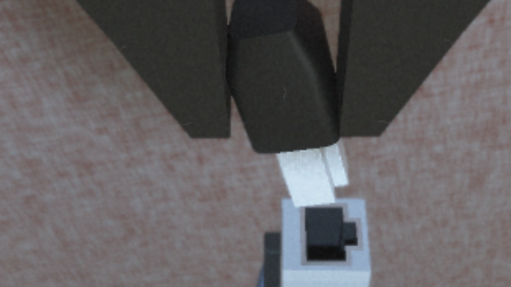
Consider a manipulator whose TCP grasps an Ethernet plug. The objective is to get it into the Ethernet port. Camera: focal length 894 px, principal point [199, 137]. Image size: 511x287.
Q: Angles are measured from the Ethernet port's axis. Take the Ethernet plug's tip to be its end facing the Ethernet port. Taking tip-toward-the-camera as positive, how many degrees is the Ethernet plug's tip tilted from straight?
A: -3 degrees
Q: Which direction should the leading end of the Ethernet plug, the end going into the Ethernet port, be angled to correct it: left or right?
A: left
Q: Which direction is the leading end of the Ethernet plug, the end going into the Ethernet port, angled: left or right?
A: right
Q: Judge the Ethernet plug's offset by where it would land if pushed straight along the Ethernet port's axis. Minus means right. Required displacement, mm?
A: -2.5 mm
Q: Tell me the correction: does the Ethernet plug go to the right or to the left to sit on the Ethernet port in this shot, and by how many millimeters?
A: To the right, 2.5 millimeters
